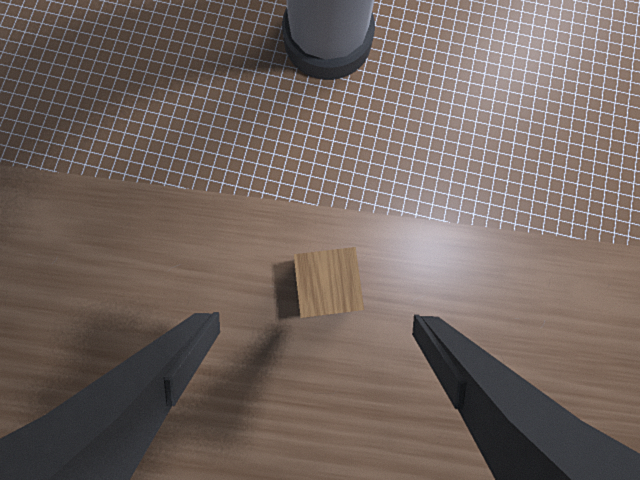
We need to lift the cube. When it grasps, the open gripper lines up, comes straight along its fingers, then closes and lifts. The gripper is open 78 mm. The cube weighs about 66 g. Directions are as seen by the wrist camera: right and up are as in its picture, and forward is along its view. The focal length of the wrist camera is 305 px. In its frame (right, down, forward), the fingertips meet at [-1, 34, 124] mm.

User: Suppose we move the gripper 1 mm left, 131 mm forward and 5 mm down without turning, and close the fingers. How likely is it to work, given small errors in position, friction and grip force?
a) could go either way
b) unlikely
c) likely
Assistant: c
